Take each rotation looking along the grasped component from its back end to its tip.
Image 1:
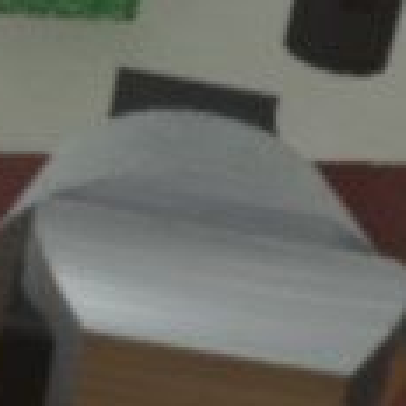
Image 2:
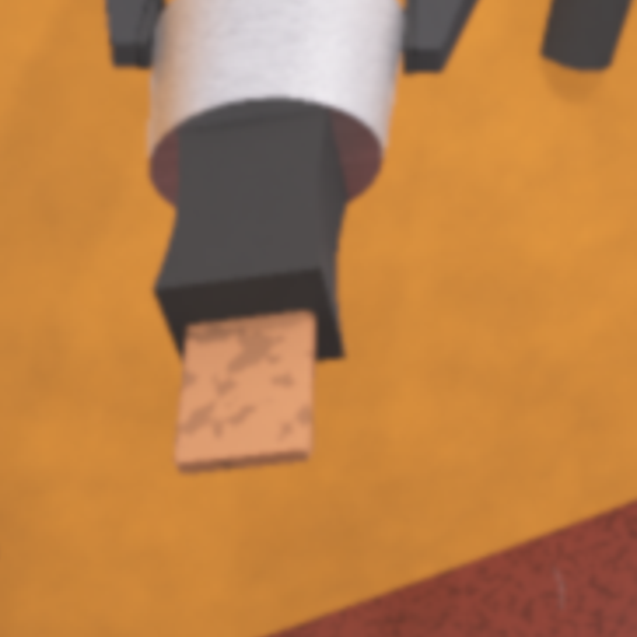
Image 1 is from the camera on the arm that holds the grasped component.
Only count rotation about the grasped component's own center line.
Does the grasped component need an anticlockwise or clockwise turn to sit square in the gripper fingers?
anticlockwise

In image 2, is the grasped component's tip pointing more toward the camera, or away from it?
toward
